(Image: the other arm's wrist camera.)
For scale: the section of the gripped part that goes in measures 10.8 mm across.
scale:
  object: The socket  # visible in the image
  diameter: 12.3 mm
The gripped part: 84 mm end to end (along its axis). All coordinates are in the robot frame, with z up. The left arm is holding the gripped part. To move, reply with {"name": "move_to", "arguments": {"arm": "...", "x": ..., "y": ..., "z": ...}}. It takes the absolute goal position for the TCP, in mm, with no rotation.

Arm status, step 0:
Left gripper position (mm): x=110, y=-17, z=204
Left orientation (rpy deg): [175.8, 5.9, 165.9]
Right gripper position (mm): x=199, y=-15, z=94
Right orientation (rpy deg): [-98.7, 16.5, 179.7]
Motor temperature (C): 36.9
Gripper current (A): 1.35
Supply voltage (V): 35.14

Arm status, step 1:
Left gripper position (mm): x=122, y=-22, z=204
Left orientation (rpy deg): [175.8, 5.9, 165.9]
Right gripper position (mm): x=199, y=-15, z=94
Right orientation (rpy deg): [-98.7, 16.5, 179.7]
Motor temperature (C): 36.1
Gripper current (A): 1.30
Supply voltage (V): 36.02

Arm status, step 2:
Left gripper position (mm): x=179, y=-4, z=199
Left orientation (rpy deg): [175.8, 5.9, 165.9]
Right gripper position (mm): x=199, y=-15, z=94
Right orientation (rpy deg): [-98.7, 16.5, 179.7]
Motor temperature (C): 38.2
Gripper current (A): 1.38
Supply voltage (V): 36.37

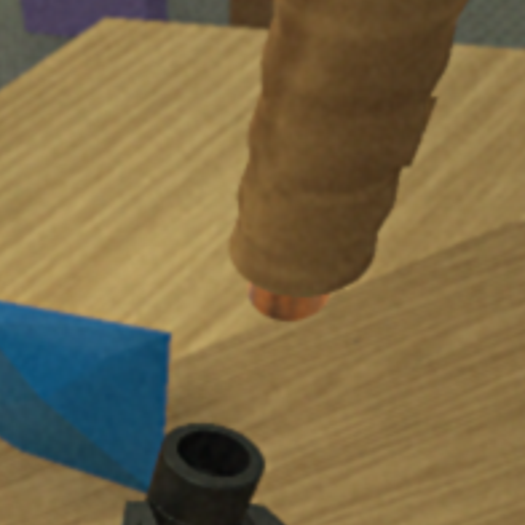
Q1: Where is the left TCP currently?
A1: x=179, y=-4, z=199

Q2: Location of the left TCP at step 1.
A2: x=122, y=-22, z=204
